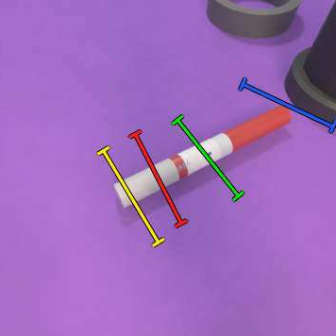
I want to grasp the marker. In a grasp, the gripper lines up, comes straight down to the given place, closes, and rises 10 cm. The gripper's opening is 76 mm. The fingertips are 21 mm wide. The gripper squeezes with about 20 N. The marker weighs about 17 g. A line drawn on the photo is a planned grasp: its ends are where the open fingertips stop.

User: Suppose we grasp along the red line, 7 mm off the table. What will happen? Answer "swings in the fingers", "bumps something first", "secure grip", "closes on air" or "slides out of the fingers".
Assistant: secure grip
